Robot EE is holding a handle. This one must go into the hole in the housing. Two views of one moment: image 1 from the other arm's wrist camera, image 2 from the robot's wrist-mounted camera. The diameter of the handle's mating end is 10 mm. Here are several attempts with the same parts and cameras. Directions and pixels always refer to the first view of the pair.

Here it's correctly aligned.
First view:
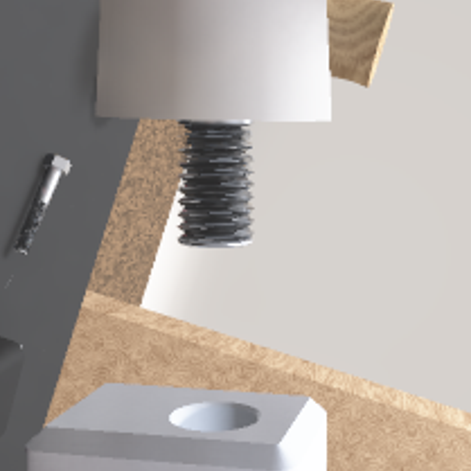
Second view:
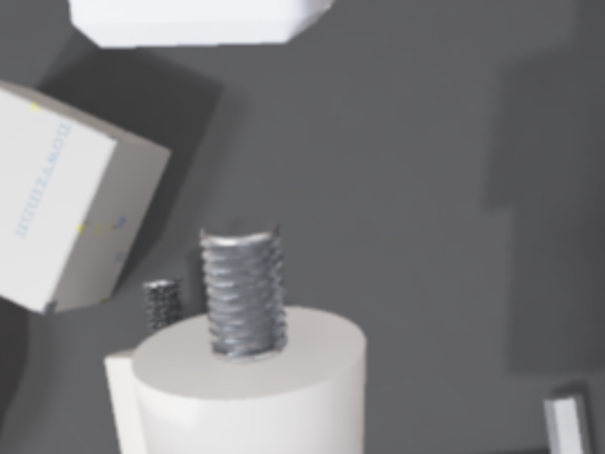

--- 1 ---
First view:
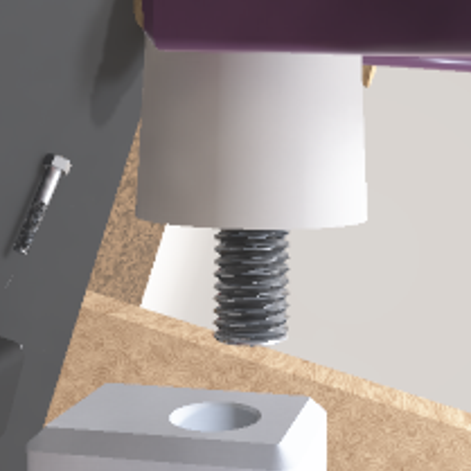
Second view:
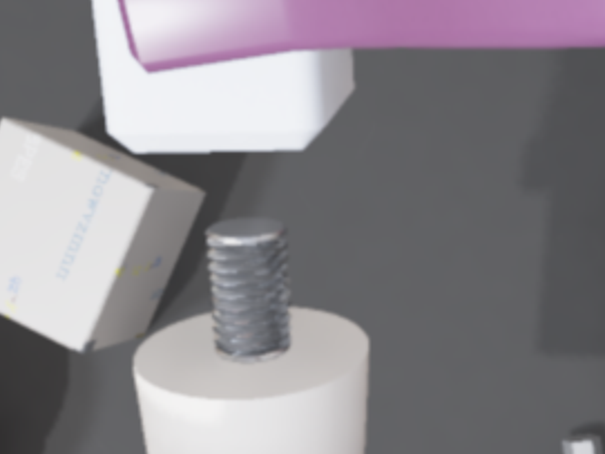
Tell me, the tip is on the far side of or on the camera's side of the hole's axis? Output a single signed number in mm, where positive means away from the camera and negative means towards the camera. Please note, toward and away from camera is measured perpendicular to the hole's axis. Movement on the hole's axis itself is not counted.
-1

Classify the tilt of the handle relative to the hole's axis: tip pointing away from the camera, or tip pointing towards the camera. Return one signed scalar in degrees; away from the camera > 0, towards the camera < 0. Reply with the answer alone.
-1
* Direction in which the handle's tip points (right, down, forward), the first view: [-0.03, 0.99, 0.14]

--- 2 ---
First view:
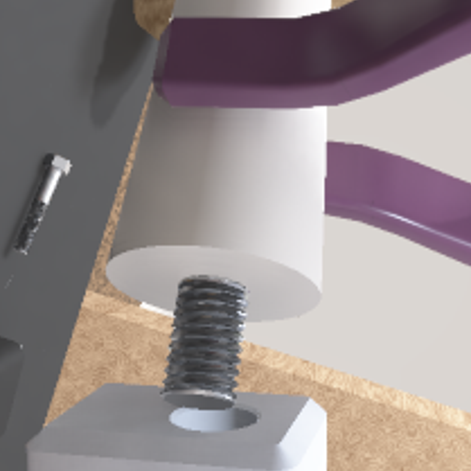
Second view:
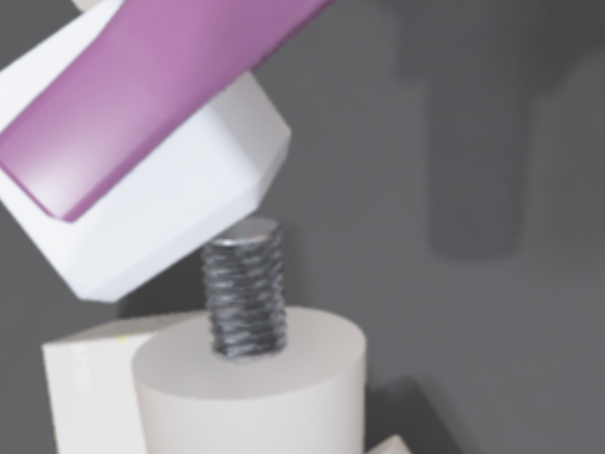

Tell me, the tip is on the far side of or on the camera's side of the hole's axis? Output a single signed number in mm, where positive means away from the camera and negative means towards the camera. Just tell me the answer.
-2

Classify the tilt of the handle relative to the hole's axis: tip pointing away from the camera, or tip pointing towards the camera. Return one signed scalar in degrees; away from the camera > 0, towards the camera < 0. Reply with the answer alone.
-31
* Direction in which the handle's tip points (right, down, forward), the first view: [-0.08, 0.92, -0.38]

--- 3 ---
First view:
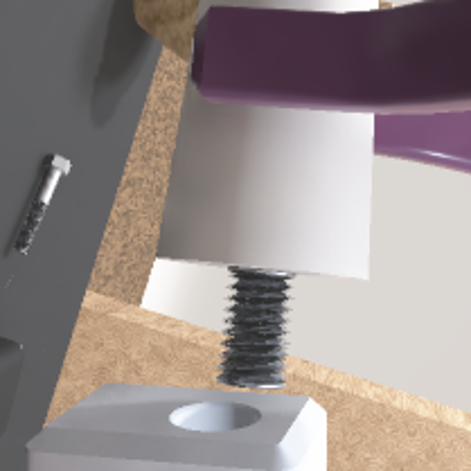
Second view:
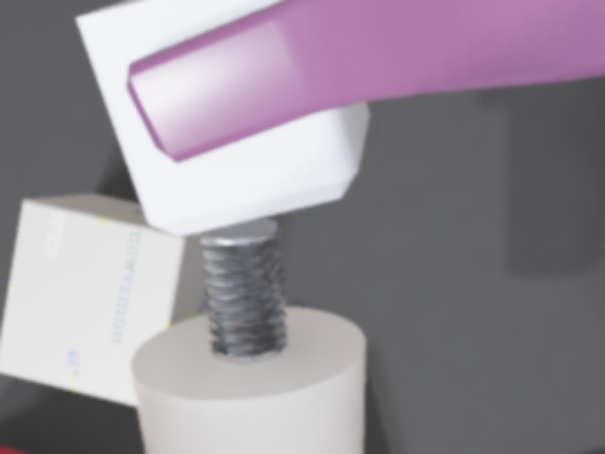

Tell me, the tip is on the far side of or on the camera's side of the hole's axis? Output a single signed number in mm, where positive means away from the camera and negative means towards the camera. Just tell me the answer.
5

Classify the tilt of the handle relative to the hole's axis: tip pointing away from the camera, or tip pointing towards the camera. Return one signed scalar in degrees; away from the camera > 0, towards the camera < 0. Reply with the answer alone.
-11
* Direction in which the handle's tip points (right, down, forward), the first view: [-0.10, 0.99, -0.04]
